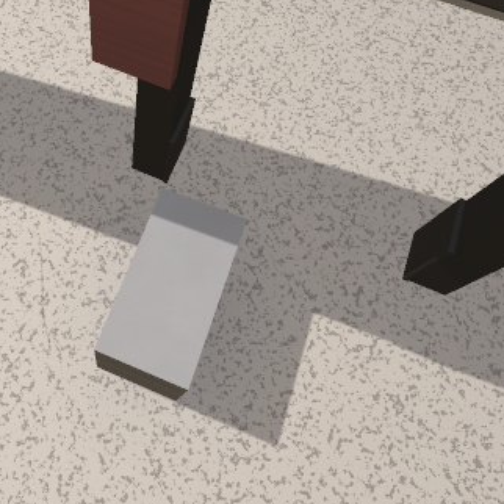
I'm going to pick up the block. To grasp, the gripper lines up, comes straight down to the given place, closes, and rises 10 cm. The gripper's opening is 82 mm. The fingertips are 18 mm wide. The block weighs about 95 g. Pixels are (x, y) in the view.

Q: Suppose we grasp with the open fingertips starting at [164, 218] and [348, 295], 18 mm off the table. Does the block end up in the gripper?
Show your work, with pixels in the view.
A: Way in: a finger hits the block at [170, 190].
Answer: No.
